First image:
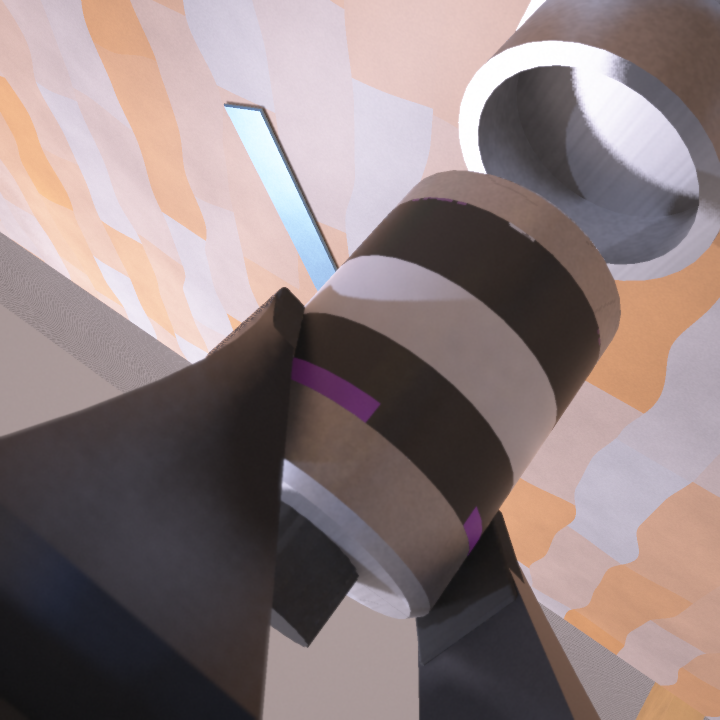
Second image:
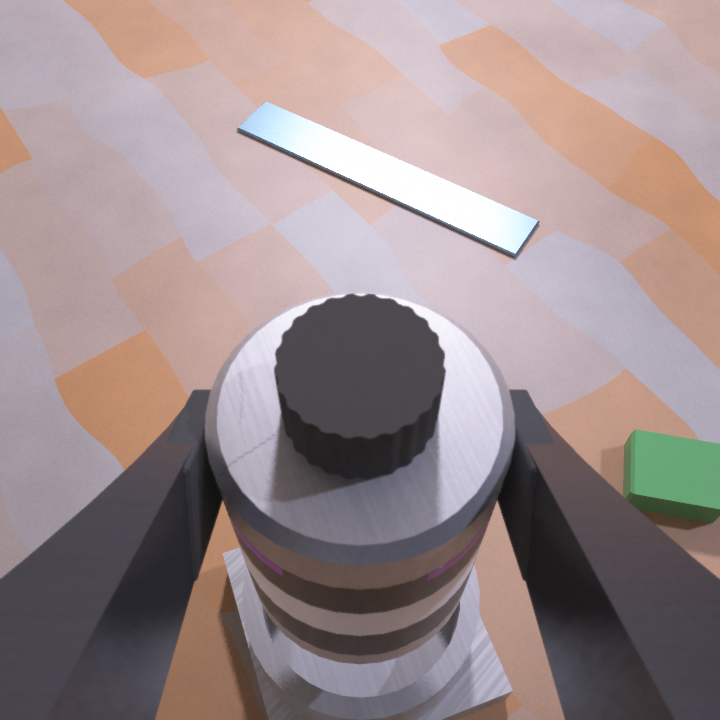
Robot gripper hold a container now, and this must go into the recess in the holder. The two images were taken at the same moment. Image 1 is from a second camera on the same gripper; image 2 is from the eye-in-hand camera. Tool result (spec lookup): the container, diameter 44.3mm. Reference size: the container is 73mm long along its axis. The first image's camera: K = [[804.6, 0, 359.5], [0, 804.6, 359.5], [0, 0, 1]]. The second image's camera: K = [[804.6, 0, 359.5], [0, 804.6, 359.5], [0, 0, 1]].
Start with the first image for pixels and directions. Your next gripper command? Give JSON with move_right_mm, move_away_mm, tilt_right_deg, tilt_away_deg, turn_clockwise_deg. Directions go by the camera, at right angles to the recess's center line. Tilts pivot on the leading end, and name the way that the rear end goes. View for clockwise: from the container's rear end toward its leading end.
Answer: {"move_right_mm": -0.3, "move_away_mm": 0.1, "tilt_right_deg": 0, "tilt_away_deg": 0, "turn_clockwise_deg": 0}
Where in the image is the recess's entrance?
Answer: (580, 173)
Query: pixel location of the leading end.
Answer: (509, 265)
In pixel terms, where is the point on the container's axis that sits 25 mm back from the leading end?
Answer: (432, 363)
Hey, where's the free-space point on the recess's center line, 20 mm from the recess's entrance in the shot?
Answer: (527, 240)
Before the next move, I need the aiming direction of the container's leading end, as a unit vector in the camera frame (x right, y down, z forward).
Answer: [0.59, -0.70, 0.39]
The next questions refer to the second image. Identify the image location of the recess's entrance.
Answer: (361, 591)
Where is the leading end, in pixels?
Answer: (360, 553)
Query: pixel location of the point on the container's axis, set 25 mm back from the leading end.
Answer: (360, 506)
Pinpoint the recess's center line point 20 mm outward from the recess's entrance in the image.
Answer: (361, 563)
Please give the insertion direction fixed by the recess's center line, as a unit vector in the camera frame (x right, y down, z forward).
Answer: [0.00, 0.54, 0.84]
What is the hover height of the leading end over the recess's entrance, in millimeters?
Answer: 26.7
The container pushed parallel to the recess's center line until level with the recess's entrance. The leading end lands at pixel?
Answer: (360, 592)
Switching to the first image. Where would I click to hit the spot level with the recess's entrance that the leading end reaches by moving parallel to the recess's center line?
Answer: (581, 173)
